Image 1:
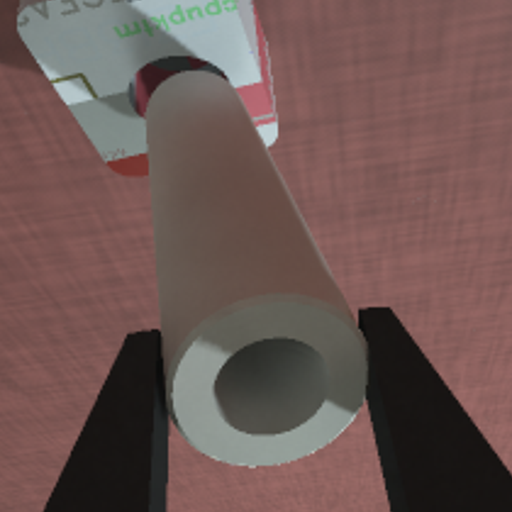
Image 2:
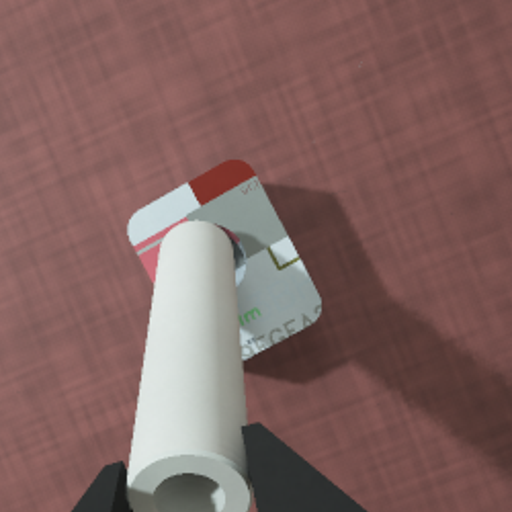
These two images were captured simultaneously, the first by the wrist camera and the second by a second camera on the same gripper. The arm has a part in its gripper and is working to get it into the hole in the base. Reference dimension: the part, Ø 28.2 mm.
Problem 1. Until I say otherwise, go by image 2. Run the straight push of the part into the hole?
Not yet. Swing the part's tail end 2° left and 31° up in the image, pivoting on its tip. Shift the part 0.004 m right and 0.002 m down in the image. Then slide it straight in.
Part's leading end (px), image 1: (196, 119)
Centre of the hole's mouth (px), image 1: (180, 94)
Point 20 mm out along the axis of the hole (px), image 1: (182, 148)
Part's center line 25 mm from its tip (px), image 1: (204, 148)
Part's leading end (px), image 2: (196, 255)
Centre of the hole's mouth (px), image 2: (208, 262)
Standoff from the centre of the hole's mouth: 0.007 m
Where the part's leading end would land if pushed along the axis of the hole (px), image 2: (197, 257)
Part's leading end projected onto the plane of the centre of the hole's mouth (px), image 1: (195, 101)
